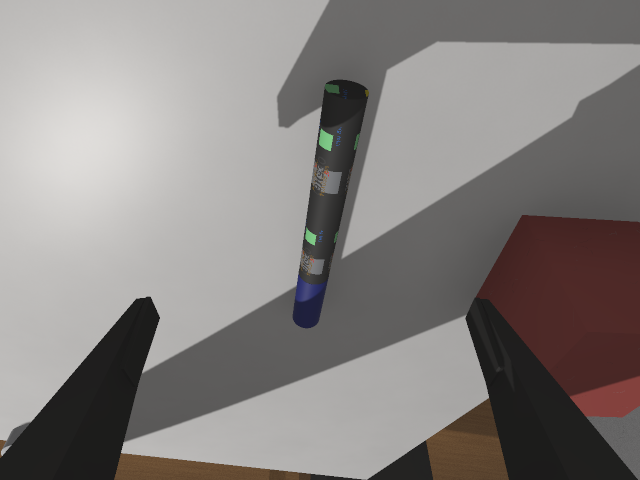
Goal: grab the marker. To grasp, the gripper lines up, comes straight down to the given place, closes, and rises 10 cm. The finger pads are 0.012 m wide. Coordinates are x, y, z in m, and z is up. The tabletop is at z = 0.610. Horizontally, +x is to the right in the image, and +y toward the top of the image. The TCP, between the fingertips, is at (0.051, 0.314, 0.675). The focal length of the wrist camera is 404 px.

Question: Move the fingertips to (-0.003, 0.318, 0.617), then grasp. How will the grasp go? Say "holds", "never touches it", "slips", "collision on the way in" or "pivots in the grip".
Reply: collision on the way in

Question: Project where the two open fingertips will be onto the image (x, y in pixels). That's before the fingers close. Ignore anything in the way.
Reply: (66, 192) and (313, 193)

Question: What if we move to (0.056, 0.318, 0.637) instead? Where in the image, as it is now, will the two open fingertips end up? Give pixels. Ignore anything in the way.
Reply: (192, 224) and (458, 225)

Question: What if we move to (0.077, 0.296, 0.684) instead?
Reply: (236, 356) and (533, 356)

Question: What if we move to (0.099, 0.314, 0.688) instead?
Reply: (293, 337) and (625, 337)
